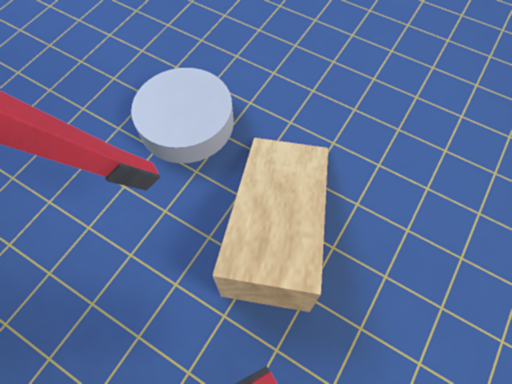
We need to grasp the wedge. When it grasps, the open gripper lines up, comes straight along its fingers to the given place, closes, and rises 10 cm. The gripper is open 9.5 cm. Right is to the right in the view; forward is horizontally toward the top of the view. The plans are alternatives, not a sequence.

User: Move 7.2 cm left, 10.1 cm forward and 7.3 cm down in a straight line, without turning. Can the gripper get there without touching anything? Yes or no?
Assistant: No

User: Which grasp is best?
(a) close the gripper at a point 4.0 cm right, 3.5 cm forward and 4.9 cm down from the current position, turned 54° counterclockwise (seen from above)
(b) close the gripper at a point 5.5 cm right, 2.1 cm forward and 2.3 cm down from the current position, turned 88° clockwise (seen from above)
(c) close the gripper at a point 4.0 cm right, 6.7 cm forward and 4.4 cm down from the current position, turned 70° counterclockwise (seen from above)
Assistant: (a)

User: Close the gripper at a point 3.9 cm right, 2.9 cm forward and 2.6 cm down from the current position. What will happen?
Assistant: It slips out of the fingers as they lift.
